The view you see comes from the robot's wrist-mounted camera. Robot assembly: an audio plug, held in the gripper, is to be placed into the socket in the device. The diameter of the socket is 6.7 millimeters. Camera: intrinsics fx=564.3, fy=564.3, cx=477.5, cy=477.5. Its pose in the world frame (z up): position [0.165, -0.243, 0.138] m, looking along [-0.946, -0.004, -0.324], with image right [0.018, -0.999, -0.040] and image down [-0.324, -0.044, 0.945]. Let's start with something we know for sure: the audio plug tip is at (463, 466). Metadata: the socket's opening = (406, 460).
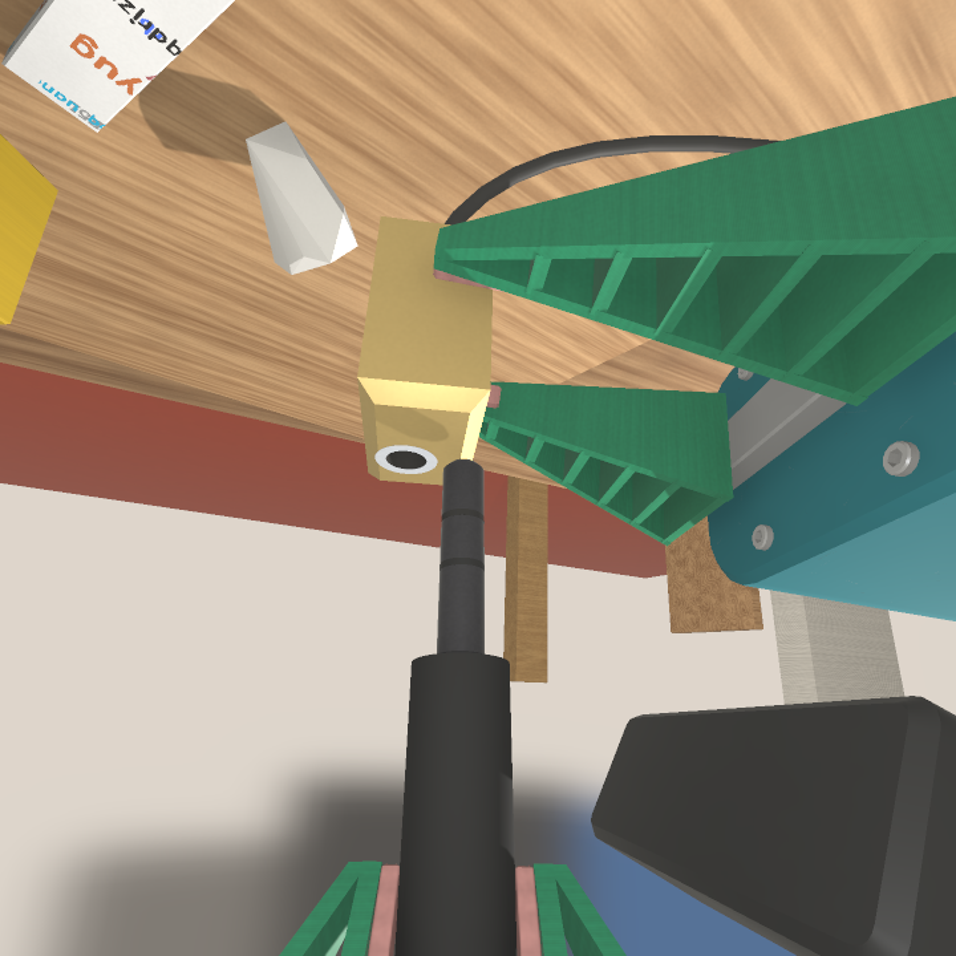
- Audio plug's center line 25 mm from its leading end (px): (461, 625)
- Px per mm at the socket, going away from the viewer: 2.7
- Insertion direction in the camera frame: [0.03, -0.90, 0.43]
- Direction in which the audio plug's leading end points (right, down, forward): [0.00, -0.87, 0.49]
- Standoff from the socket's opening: 2.9 mm
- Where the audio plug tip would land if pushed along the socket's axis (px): (464, 449)
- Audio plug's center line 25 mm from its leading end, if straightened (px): (456, 628)
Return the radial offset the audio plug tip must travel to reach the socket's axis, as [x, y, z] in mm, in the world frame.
[-4.4, 9.6, 0.6]
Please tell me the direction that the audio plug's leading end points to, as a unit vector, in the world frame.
[-0.19, 0.04, -0.98]
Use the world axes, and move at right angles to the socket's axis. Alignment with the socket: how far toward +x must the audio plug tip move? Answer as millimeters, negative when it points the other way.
-4.4
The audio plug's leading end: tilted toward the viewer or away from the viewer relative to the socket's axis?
Away
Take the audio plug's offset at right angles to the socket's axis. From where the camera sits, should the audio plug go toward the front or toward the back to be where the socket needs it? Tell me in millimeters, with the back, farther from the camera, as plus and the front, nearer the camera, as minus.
+5.2 mm
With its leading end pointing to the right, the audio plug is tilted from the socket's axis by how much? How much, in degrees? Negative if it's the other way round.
-1
